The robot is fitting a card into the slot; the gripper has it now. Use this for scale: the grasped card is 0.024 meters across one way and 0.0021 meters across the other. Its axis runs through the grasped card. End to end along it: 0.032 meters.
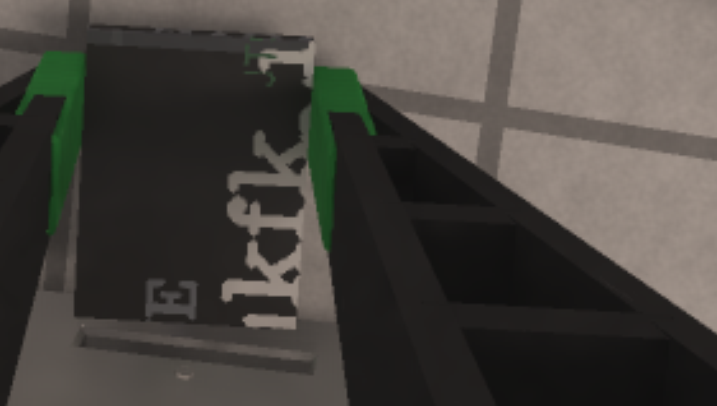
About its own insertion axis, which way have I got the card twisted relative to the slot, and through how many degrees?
Counterclockwise, through 10 degrees.
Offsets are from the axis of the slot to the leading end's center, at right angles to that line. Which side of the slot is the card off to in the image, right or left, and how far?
Left, 1.1 mm
